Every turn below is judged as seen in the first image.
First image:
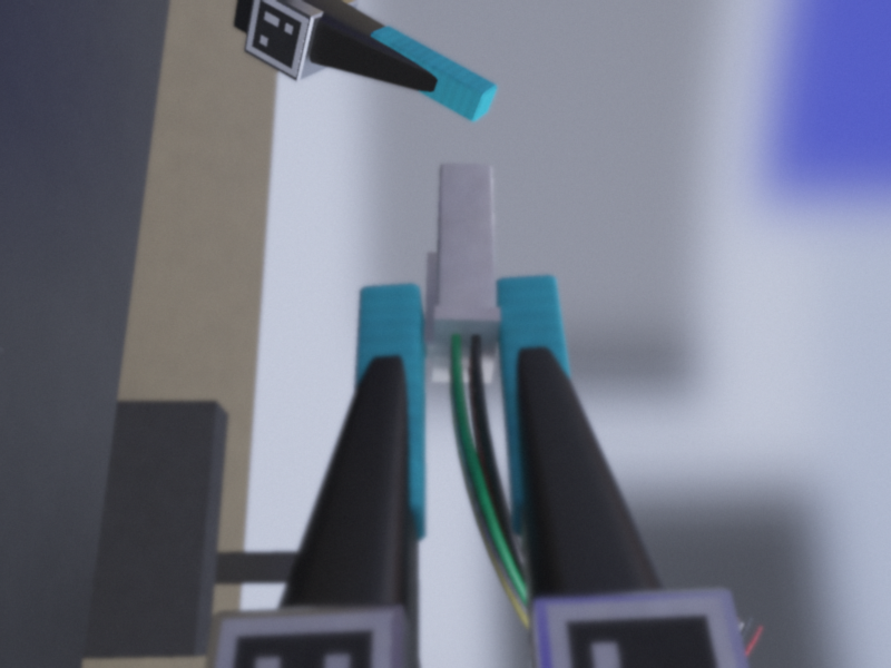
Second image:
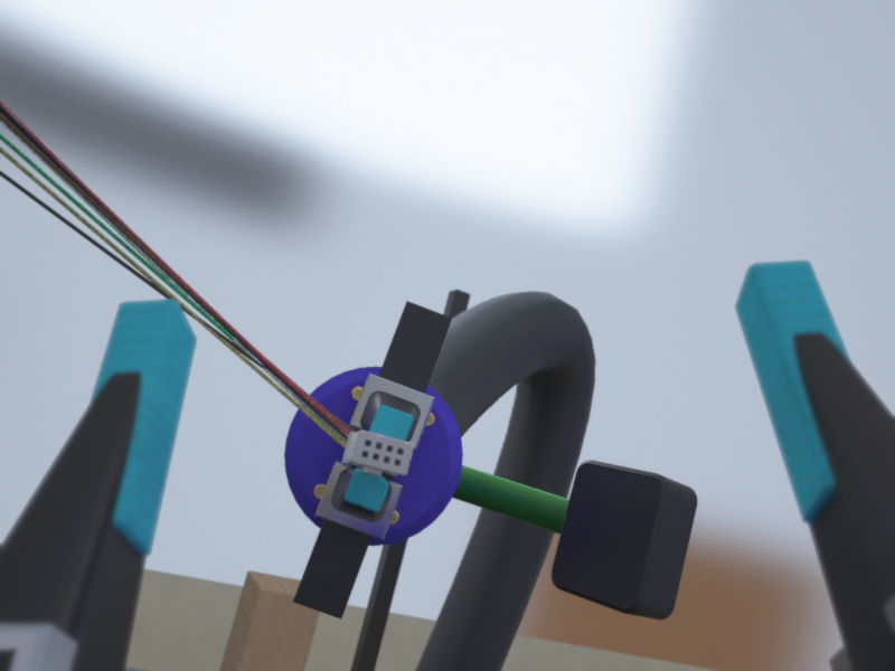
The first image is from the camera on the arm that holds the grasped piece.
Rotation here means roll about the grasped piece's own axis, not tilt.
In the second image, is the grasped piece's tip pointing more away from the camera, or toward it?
toward
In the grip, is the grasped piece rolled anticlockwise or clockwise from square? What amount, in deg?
clockwise, 6°
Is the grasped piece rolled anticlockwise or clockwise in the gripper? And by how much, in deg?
clockwise, 6°
